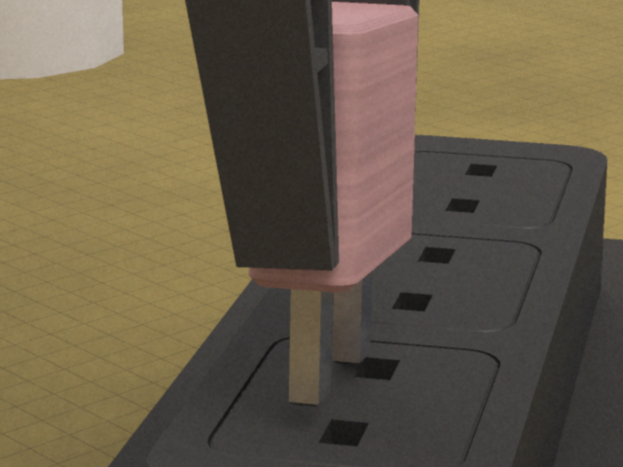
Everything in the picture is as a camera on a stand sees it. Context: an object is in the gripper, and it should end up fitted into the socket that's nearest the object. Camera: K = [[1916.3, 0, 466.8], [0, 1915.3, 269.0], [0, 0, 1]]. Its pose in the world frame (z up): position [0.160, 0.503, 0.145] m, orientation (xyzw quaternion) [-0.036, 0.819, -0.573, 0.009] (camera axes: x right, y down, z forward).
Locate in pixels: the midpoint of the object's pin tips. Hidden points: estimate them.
x=331, y=379
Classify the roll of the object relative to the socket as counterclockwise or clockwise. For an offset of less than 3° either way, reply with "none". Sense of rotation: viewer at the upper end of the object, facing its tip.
none
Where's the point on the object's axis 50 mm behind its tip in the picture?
x=340, y=13
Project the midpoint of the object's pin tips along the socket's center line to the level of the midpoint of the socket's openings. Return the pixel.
x=331, y=393
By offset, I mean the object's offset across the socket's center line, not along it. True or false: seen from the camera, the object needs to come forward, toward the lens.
True
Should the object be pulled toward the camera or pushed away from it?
pulled
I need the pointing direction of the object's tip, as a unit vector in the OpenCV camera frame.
[-0.04, 0.98, 0.21]
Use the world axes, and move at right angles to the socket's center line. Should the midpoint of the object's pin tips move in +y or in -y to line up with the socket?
+y
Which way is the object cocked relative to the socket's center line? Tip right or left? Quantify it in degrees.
left, 1°
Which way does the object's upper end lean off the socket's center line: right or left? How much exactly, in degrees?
right, 1°
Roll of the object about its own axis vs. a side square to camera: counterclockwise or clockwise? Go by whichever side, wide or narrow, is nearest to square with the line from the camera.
clockwise
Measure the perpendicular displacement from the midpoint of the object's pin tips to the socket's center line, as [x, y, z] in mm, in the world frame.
[-4.3, 1.6, 0.0]
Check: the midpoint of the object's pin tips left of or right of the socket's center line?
left
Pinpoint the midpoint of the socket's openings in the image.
x=361, y=399
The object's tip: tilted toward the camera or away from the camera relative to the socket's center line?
toward
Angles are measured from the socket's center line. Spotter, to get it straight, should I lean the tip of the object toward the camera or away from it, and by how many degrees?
Away from the camera, 8°
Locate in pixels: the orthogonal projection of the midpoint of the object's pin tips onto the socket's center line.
x=361, y=385
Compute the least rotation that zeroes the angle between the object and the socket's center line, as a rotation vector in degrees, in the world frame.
[-8, 0, 0]
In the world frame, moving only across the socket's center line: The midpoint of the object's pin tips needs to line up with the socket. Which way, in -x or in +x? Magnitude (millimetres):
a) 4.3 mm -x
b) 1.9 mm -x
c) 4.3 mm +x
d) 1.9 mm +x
a
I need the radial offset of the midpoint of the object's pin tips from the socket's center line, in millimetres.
4.6 mm
